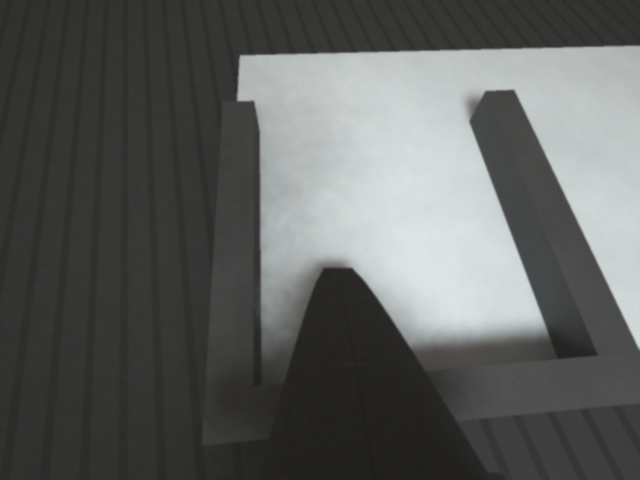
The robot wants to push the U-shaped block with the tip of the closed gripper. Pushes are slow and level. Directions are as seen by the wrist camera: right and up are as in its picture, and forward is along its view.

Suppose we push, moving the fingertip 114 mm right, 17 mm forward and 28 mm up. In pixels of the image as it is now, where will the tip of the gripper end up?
[560, 212]

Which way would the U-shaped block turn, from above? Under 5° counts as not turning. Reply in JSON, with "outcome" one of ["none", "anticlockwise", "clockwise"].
{"outcome": "none"}
